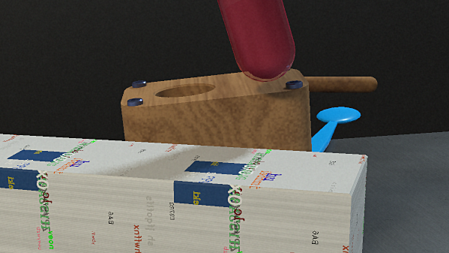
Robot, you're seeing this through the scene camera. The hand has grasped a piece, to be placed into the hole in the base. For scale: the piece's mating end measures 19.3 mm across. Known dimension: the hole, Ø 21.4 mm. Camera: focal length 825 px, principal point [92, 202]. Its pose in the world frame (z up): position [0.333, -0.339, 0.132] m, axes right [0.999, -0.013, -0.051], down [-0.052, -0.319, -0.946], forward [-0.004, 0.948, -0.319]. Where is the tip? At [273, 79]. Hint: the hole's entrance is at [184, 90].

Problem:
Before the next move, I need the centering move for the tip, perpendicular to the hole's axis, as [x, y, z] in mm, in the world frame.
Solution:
[-26.7, 26.3, -2.4]
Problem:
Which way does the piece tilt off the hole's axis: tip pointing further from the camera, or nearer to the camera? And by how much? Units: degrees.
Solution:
Further, 3.7°
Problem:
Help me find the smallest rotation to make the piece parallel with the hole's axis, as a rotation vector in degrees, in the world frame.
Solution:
[-2, 13, 0]
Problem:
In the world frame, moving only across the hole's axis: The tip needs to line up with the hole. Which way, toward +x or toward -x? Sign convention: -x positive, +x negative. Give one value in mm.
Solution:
26.7
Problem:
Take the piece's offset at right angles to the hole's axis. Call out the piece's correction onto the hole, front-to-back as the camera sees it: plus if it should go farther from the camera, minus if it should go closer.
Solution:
+22.0 mm
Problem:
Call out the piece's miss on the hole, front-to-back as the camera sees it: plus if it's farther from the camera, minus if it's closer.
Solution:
-22.0 mm
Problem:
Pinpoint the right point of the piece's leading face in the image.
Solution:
[278, 77]
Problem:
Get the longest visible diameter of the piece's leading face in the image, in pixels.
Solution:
12 px
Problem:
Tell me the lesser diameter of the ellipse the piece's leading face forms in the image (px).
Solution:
3 px
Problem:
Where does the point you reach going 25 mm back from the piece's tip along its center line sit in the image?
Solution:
[251, 6]
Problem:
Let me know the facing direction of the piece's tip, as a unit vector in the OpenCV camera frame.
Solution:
[0.35, 0.88, 0.32]
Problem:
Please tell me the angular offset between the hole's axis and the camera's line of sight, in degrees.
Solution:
78.9°
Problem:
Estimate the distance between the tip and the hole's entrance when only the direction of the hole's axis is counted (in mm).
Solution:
5.0 mm
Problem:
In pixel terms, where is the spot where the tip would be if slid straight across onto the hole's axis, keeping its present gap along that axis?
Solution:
[182, 76]
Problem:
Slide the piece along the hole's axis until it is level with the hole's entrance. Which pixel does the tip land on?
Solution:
[273, 93]
